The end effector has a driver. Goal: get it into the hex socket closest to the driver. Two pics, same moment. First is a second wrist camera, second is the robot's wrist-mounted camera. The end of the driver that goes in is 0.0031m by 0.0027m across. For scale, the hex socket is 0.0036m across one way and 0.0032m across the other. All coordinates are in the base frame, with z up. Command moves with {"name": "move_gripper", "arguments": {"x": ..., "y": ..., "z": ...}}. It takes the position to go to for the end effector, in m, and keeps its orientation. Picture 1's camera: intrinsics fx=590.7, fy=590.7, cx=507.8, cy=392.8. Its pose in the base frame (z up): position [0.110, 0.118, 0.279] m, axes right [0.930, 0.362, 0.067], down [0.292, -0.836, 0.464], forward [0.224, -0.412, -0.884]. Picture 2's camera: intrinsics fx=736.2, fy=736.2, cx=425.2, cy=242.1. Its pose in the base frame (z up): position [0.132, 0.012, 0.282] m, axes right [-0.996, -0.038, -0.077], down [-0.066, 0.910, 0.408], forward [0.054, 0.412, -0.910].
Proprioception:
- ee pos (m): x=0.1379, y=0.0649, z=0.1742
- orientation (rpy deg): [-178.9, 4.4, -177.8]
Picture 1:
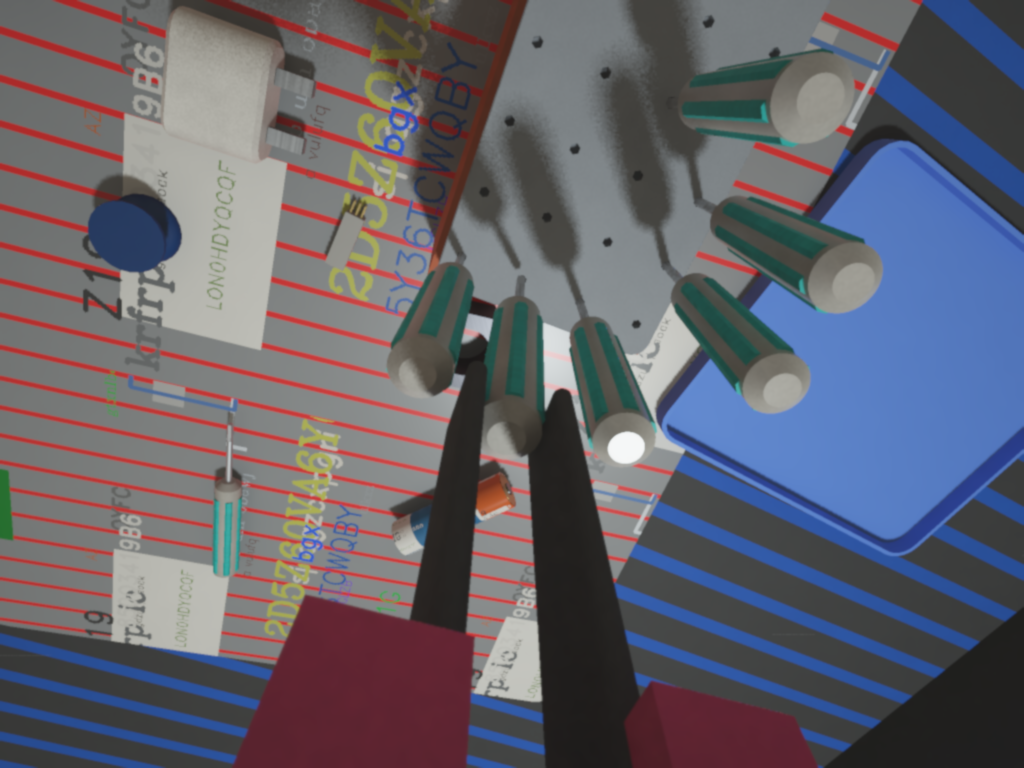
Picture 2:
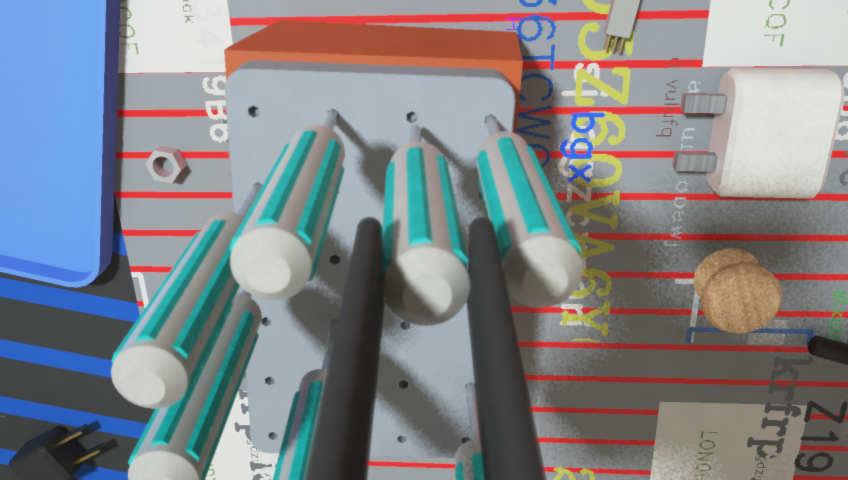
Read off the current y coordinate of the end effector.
0.0649 m

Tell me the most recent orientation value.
[-178.9, 4.4, -177.8]

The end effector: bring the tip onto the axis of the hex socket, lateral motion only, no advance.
{"name": "move_gripper", "arguments": {"x": 0.1389, "y": 0.0631, "z": 0.1743}}
